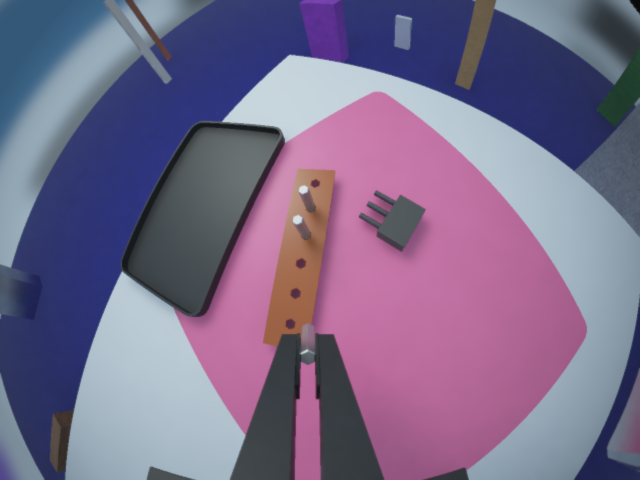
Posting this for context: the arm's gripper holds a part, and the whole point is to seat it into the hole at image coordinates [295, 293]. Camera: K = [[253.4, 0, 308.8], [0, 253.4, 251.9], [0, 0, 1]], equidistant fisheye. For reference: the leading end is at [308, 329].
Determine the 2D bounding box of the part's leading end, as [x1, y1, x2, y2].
[303, 323, 313, 334]
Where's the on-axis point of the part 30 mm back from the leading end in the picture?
[307, 349]
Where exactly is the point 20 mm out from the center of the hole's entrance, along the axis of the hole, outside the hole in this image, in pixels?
[288, 290]
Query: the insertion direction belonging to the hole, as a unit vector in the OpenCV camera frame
[0.18, 0.27, 0.95]
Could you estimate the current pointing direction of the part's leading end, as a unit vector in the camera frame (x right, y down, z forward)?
[0.00, -0.03, 1.00]
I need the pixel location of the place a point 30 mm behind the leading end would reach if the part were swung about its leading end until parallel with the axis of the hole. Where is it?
[296, 330]
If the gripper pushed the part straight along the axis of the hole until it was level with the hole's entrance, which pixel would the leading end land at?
[317, 327]
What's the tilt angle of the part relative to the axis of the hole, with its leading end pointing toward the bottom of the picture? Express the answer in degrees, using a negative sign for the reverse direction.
-17.4
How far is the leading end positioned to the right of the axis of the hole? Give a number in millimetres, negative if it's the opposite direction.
16.2
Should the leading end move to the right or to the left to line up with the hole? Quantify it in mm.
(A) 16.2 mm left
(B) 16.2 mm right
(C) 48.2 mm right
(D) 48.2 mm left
A
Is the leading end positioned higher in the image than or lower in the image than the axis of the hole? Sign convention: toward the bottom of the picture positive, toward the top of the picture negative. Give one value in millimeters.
25.3
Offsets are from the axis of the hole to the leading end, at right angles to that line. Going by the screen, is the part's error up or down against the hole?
The error is down on the screen.
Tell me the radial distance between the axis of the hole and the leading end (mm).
30.0 mm
